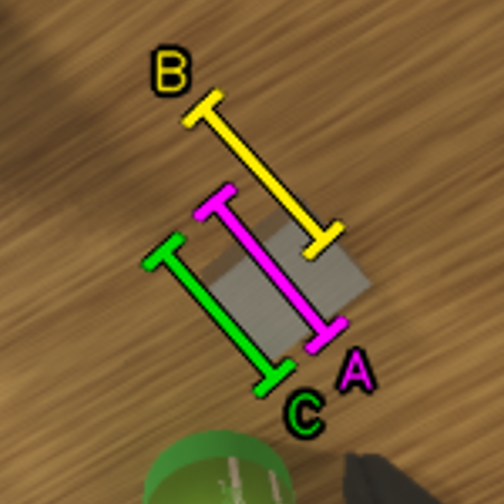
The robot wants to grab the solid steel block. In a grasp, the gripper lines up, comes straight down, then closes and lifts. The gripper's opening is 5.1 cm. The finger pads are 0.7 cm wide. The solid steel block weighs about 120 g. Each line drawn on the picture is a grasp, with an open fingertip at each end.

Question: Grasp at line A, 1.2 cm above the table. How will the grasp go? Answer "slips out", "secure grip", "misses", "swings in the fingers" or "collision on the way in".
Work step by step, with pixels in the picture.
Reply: Open fingertips: [215, 202] and [326, 335]
Way in: clear.
The fingers overlap it by 0.4 cm from their tips.
Width at the pads: 2.8 cm
Once gripped, the pads press on it head-on.
Weight: about 120 g
Center of mass: [283, 277], 0.1 cm horizontally from the middle of where it's gripped
The pads can hold that.
Answer: secure grip
